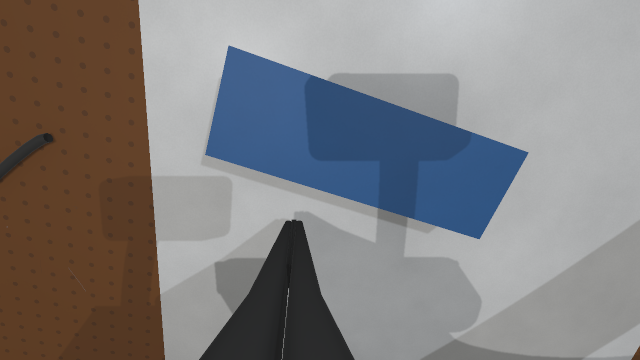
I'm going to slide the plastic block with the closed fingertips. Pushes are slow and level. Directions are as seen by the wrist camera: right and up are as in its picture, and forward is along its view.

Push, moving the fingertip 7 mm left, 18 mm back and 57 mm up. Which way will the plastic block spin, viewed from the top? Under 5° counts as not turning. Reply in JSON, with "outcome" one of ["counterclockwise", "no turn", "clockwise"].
{"outcome": "clockwise"}

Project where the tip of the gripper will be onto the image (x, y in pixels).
(275, 109)

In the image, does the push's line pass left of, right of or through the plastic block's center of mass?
Left of it

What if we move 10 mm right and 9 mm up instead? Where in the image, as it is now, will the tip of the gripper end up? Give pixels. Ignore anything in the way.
(313, 212)
